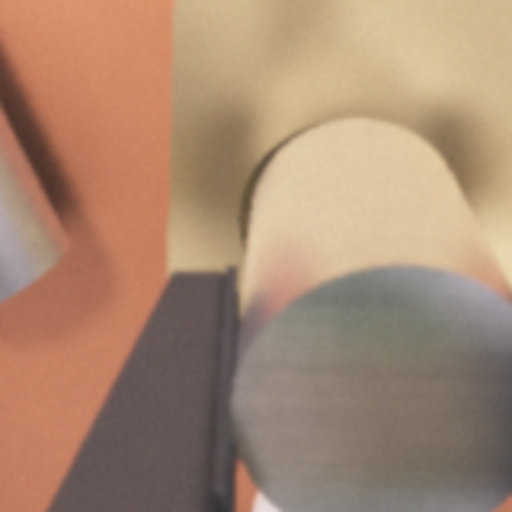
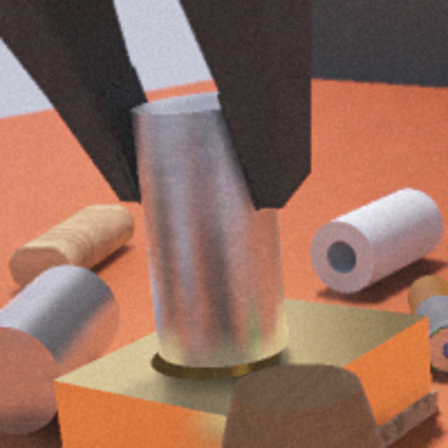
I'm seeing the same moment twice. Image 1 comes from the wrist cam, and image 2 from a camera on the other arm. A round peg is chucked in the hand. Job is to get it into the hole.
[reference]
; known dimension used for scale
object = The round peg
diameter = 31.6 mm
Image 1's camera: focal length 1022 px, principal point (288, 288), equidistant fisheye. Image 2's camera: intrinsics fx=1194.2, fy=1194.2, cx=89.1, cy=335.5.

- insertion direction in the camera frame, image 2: [0.13, 0.94, 0.31]
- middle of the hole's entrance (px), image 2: (215, 356)
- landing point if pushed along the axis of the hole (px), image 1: (355, 215)
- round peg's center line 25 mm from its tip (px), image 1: (369, 284)
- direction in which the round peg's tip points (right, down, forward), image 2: [0.13, 0.94, 0.31]
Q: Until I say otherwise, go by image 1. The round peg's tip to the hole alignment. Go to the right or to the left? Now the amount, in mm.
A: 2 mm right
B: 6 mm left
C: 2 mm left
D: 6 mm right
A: C
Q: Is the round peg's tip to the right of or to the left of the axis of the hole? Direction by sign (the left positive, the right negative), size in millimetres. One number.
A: -2
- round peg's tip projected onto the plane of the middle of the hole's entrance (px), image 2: (224, 355)
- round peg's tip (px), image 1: (357, 221)
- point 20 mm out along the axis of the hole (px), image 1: (351, 270)
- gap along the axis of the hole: 3 mm
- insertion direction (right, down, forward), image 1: [0.00, -0.38, 0.93]
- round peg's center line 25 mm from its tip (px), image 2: (213, 245)
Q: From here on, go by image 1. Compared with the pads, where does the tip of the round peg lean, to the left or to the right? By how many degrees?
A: 0°
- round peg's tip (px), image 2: (223, 344)
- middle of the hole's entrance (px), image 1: (343, 222)
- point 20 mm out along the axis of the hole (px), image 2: (207, 277)
